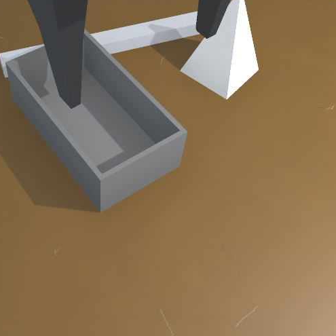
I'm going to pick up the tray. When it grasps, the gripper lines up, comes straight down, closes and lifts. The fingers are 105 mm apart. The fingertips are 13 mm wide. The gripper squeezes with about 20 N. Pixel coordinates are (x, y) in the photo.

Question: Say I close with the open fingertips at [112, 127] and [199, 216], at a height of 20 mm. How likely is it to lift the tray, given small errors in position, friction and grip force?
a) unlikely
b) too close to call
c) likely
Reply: c
